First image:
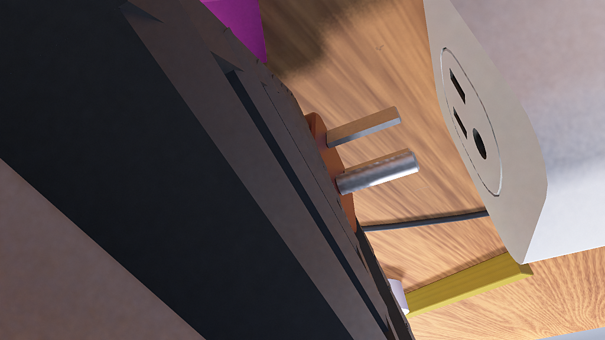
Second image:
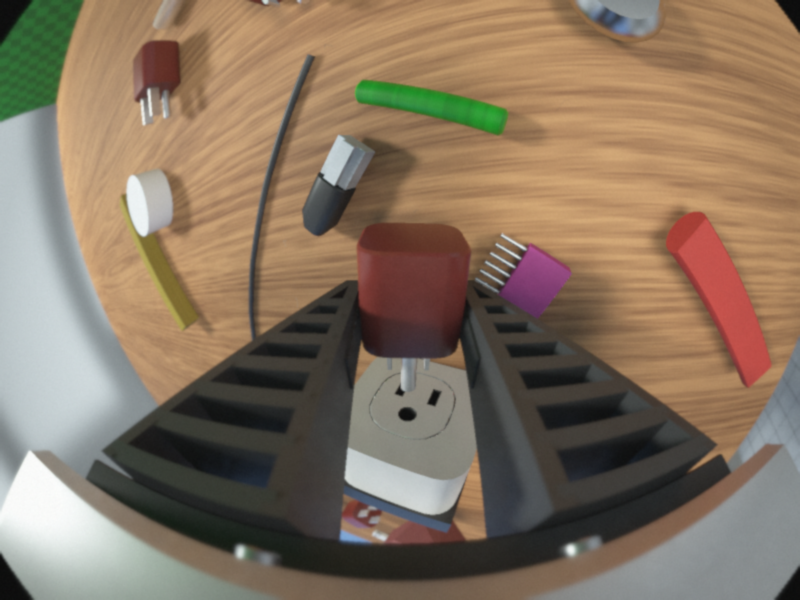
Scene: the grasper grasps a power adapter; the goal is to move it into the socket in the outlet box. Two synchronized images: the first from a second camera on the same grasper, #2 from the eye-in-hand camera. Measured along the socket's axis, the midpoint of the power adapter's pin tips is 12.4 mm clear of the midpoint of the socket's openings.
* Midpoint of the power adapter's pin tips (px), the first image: [410, 146]
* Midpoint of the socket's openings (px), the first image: [467, 122]
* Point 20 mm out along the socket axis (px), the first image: [376, 153]
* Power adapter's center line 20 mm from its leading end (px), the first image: [329, 173]
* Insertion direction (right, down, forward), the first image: [0.91, -0.32, -0.27]
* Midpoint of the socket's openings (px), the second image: [413, 402]
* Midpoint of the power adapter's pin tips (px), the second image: [408, 374]
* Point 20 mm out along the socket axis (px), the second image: [416, 362]
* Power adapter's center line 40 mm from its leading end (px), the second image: [412, 265]
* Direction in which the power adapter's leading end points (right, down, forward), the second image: [-0.02, 0.87, 0.50]
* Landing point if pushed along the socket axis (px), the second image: [407, 398]
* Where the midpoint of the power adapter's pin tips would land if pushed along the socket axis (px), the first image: [466, 127]

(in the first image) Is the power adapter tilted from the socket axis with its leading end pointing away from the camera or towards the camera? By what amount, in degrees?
0 deg

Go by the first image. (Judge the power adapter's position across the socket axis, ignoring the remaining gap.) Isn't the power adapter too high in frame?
No

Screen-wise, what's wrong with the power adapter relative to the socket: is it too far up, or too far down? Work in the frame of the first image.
It's too far down on the screen.

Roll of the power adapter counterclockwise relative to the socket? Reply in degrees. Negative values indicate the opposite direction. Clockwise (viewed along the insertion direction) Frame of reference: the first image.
+22

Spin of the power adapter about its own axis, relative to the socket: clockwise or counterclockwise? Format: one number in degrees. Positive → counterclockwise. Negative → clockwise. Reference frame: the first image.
+22

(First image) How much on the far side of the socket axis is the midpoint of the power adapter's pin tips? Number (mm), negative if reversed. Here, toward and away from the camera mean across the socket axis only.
+2.8

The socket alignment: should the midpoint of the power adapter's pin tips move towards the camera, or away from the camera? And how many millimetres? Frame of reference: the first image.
Towards, 2.8 mm
